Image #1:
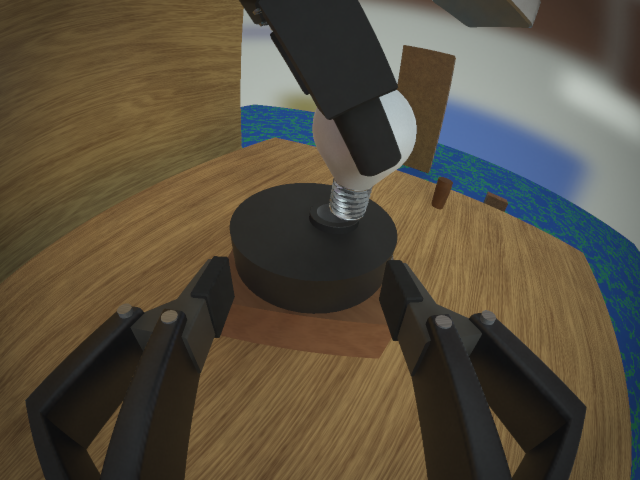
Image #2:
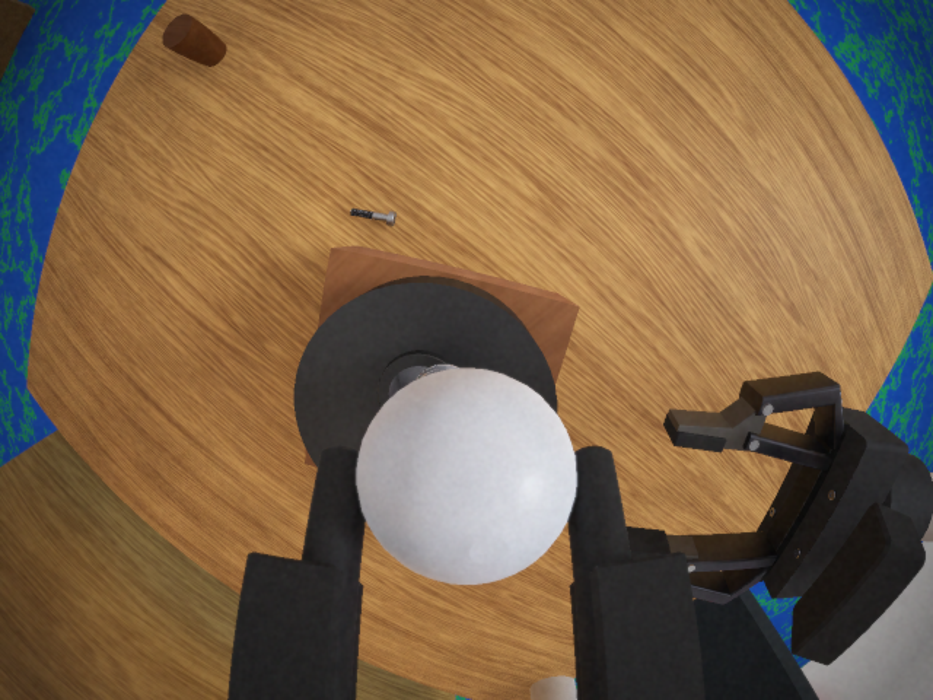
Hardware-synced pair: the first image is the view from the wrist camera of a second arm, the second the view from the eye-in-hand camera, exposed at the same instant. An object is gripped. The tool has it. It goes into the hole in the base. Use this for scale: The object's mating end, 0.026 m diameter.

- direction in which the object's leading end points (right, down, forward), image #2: [-0.16, -0.28, 0.95]
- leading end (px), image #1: [347, 209]
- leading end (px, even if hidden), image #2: [442, 392]
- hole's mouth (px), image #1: [335, 212]
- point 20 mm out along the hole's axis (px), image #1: [338, 188]
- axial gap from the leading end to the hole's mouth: 9.3 mm
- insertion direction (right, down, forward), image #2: [0.00, -0.28, 0.96]
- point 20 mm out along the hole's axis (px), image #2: [413, 416]
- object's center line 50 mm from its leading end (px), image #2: [461, 458]
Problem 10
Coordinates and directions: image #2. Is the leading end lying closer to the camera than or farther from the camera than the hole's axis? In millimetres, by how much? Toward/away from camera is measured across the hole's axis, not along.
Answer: closer, 7.7 mm
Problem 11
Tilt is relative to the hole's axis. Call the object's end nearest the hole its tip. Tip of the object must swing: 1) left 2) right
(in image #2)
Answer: 2
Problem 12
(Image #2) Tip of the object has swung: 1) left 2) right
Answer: 1
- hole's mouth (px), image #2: [419, 396]
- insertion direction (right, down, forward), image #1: [-0.08, 0.79, 0.61]
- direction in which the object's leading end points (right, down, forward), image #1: [-0.10, 0.68, 0.73]
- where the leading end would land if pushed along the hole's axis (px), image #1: [345, 220]
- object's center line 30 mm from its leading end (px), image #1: [355, 172]
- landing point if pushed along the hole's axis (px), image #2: [444, 384]
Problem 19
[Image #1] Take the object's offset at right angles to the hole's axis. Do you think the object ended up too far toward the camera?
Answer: Yes
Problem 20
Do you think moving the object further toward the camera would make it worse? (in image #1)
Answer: Yes
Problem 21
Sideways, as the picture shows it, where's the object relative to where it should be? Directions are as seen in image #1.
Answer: Too far right
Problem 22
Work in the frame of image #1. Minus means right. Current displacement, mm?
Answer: -8.1 mm
